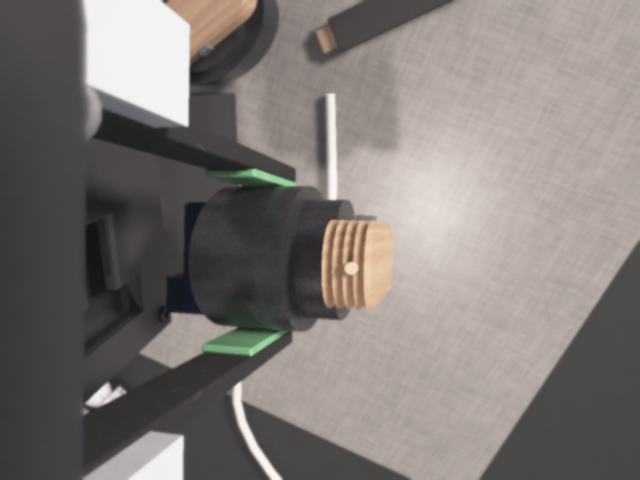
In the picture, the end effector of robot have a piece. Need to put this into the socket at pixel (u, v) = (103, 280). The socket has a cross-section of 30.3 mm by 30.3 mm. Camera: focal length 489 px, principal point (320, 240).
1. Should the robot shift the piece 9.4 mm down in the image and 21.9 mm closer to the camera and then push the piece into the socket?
Not yet. Tilt the piece's back end 2° down in the image and 3° farther from the camera, pivoting on its leading end. Twist it 16° counterclockwise, as seen from its back end. Then make that move, and guide it straight in.
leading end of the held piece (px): (192, 253)
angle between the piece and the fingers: 90°
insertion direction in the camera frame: [-0.98, -0.07, 0.19]
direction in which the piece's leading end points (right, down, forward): [-0.97, -0.03, 0.23]
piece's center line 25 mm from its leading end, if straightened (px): (274, 260)
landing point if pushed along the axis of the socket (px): (152, 250)
